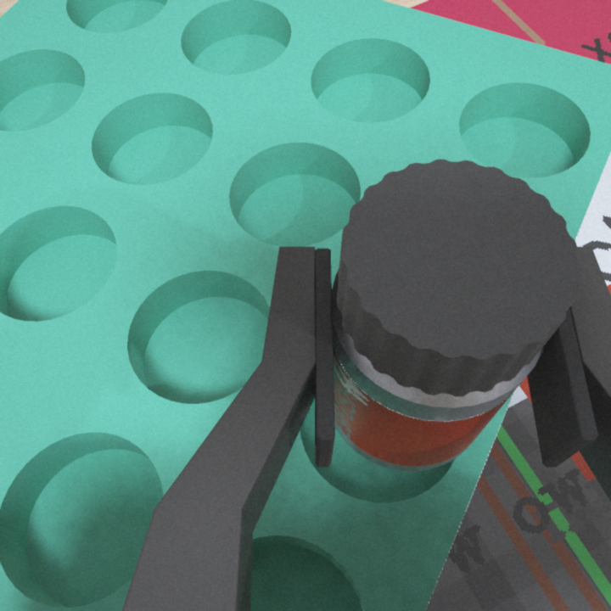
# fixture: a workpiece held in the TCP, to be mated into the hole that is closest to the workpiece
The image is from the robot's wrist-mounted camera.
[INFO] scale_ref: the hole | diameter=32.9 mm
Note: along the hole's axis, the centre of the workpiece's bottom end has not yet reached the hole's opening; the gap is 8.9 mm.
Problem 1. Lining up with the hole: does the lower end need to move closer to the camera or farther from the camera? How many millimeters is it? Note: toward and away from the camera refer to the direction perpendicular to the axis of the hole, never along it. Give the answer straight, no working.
Closer, 3.0 mm

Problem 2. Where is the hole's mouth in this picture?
[379, 419]

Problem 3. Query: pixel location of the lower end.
[403, 393]

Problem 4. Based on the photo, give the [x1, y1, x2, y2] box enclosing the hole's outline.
[299, 346, 462, 502]

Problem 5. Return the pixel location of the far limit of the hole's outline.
[392, 347]

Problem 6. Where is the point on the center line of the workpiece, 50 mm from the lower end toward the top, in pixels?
[459, 250]

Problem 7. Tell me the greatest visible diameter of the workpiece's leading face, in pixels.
141 px

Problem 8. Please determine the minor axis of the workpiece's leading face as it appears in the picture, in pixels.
128 px

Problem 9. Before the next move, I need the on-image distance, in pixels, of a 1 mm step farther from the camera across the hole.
4.7

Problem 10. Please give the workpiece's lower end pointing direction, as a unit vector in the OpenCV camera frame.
[0.00, 0.48, 0.88]

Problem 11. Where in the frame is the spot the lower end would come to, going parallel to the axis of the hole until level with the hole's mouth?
[400, 409]

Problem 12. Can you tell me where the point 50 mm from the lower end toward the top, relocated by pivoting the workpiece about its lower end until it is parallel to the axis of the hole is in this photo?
[433, 250]

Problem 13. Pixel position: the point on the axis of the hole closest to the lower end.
[381, 405]
